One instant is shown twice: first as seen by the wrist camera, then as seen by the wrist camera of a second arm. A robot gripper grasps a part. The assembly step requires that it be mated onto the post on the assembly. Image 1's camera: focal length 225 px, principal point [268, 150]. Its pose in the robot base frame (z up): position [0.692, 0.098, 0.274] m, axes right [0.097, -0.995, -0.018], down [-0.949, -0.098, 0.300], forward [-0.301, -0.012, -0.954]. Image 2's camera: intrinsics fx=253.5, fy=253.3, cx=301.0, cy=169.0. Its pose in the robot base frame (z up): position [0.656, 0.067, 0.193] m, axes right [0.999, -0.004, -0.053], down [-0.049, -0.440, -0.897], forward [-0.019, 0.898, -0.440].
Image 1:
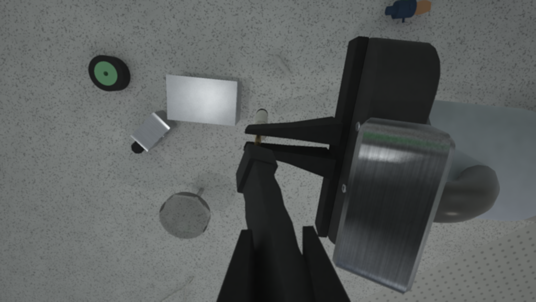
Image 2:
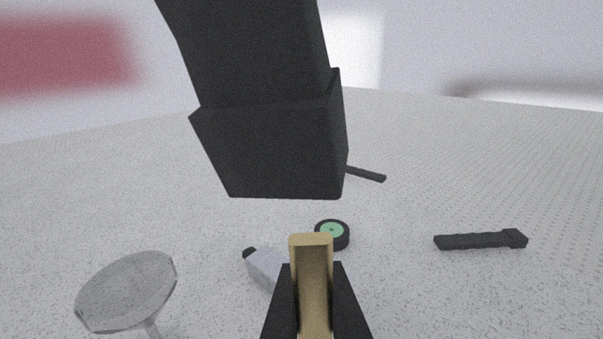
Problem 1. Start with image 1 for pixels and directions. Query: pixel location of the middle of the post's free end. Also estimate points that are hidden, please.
[256, 149]
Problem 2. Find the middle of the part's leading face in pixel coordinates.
[253, 162]
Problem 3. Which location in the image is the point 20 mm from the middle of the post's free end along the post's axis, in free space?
[254, 162]
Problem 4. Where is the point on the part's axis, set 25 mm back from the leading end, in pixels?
[261, 196]
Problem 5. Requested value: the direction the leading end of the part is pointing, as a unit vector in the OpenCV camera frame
[-0.16, -0.45, 0.88]
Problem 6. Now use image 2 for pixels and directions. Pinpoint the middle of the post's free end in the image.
[310, 238]
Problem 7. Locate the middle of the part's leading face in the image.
[291, 172]
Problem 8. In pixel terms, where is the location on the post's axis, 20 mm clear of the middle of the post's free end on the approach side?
[304, 134]
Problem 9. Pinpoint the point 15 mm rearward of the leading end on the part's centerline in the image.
[264, 80]
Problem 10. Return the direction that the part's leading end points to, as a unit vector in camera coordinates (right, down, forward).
[0.20, 0.78, 0.60]
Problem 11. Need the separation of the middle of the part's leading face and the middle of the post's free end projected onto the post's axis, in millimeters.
13
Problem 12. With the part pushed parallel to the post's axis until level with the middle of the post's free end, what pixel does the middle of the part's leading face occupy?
[296, 236]
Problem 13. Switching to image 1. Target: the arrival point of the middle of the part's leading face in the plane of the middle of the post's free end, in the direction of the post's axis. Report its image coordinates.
[255, 153]
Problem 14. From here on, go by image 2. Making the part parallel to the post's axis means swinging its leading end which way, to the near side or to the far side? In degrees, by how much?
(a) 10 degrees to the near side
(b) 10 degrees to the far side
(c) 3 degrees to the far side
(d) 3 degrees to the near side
a
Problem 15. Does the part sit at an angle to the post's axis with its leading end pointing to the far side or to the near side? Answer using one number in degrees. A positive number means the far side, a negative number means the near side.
10
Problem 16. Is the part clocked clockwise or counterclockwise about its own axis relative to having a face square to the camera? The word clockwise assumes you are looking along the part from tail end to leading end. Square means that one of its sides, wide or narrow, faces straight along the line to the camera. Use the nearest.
Clockwise
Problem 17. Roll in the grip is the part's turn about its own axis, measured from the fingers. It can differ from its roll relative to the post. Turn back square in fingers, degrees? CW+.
-25°
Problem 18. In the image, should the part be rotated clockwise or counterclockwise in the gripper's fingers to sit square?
counterclockwise
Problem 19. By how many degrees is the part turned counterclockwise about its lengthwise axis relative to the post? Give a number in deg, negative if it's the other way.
-15
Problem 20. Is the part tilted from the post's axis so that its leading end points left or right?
Right
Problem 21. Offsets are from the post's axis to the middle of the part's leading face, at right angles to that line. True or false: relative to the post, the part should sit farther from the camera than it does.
False
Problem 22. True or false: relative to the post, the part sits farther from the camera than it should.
True
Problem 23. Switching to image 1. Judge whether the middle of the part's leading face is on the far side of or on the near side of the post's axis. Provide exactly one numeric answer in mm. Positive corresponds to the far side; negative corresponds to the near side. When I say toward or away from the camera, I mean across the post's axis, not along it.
3
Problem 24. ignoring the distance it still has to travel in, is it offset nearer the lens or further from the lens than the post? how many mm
further from the lens, 3 mm
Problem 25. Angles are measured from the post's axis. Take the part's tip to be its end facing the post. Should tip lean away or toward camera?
away
